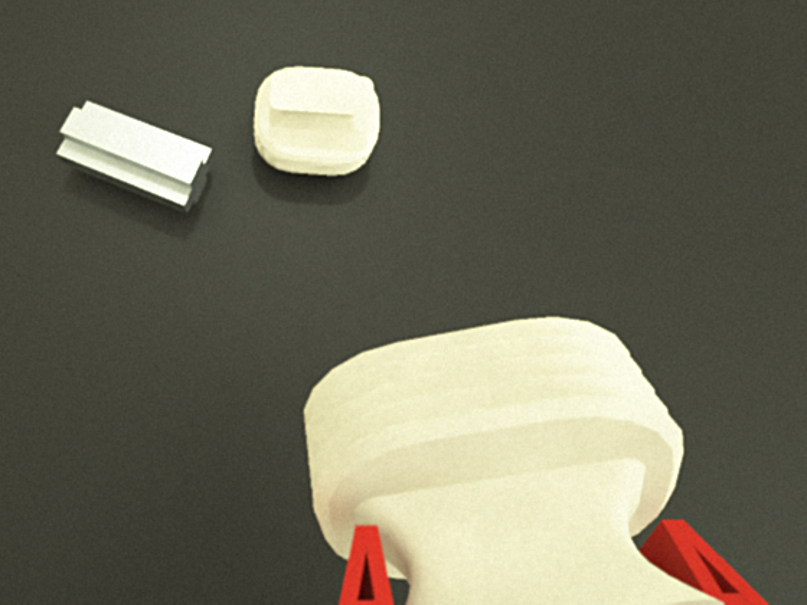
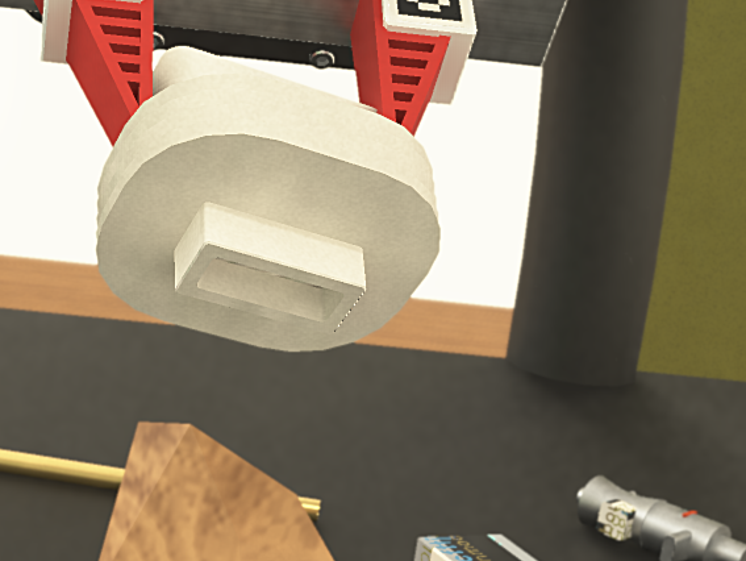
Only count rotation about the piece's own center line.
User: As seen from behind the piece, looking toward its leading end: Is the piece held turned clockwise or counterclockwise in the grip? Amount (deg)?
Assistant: 15° counterclockwise
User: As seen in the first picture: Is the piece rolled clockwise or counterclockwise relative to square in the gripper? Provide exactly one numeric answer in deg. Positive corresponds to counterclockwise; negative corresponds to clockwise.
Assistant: 15
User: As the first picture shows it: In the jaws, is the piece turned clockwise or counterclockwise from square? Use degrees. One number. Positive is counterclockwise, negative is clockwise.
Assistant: 15
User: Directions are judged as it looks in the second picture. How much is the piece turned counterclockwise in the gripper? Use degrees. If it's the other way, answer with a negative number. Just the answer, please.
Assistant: -15
